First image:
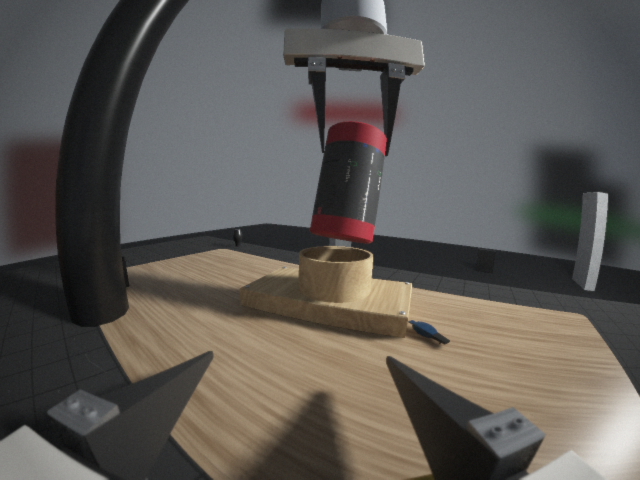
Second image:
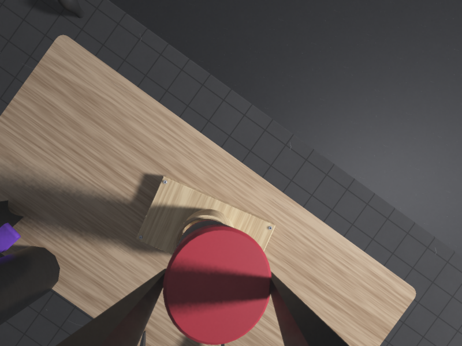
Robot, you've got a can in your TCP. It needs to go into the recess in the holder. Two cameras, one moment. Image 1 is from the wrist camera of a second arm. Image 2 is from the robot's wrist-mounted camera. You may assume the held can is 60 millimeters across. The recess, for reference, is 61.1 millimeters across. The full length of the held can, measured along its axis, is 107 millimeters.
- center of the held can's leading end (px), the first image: (340, 238)
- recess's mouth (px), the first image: (336, 253)
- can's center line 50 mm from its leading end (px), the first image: (349, 187)
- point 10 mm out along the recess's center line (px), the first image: (336, 242)
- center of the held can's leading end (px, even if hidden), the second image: (207, 249)
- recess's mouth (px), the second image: (205, 246)
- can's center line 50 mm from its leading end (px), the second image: (211, 259)
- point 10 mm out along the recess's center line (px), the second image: (204, 249)
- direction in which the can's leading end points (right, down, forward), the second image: [-0.18, 0.19, 0.97]
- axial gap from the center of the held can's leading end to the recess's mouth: 14 mm
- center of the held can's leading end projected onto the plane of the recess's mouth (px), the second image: (208, 244)
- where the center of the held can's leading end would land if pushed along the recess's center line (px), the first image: (339, 252)

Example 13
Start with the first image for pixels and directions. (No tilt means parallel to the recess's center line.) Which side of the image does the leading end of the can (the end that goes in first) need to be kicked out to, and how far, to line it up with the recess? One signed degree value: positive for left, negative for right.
-8°

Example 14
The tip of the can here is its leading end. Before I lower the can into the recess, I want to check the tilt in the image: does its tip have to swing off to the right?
Yes

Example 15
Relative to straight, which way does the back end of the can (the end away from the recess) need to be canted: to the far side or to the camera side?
Camera side

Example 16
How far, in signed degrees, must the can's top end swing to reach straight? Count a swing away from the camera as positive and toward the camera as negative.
-13°

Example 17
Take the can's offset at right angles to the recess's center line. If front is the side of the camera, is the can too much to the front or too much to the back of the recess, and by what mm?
Too much to the back, 3 mm.

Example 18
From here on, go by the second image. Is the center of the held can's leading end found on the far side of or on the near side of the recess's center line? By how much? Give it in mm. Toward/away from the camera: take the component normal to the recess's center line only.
near side, 3 mm
